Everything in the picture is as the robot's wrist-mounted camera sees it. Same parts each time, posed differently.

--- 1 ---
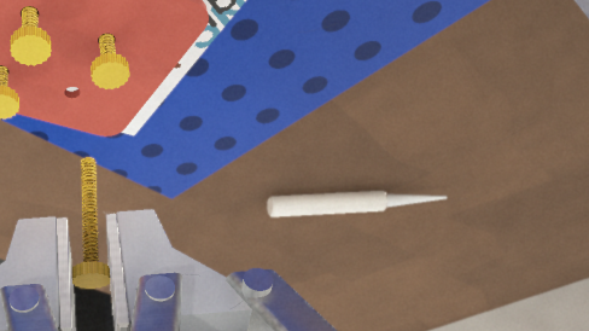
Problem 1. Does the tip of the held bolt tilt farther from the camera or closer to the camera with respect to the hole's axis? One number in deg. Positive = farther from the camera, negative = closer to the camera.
-3
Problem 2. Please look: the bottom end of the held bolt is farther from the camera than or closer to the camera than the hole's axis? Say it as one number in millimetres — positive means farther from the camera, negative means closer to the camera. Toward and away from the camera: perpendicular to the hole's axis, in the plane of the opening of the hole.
-1.3
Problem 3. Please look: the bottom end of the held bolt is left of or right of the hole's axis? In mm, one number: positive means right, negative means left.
2.1
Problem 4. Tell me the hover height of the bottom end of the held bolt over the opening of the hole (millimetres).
19.0

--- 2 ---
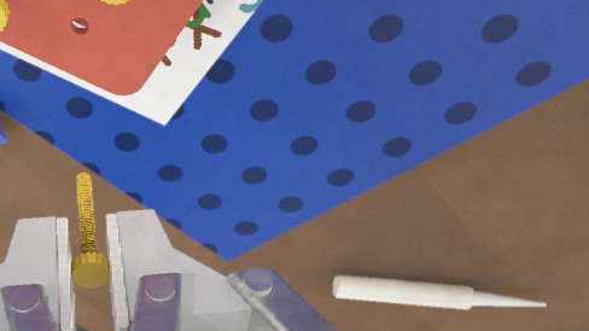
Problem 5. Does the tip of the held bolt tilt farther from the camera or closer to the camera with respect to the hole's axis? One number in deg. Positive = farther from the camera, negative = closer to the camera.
6
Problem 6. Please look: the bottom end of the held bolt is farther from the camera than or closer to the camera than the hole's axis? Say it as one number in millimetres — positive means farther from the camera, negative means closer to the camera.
26.1
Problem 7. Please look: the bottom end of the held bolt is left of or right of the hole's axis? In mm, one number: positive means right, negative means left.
6.1
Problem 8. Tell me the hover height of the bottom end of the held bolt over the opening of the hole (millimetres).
11.9

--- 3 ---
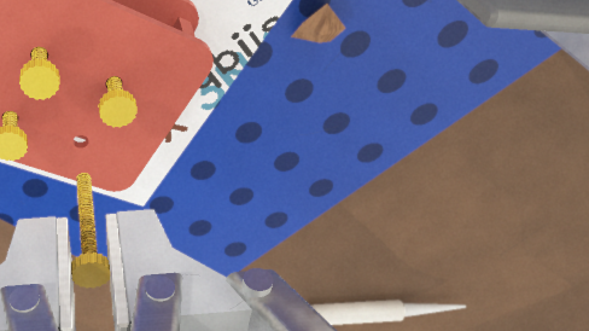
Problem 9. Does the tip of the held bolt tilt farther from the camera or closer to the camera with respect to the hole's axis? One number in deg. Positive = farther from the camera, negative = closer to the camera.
0
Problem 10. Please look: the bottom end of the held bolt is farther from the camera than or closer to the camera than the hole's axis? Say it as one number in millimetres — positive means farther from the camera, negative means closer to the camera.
0.0
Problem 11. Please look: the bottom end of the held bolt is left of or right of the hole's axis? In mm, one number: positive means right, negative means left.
0.0
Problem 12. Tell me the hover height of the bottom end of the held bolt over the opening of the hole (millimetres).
11.4

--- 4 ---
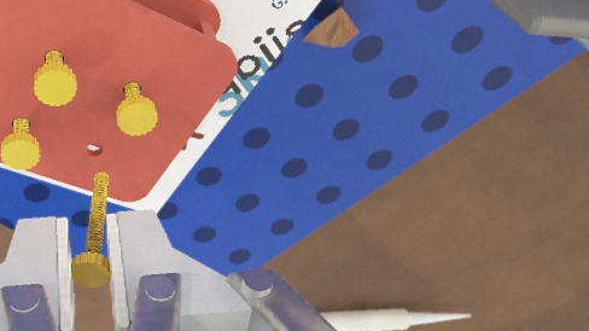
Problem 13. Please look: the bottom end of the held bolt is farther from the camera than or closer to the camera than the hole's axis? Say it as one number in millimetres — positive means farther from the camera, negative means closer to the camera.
3.6
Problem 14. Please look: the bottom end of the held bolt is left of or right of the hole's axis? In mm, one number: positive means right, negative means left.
0.9
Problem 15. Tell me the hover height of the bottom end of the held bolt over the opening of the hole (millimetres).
4.3

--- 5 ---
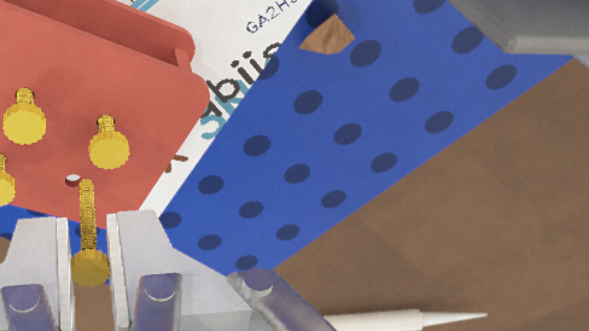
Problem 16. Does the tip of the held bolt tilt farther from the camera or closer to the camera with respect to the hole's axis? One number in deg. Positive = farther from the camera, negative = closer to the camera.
6
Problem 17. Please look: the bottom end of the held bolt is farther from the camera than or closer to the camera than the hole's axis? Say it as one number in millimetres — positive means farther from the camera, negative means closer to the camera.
0.9
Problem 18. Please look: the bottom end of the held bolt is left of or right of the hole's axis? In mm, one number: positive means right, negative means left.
2.5
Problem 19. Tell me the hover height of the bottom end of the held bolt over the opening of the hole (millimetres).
0.3
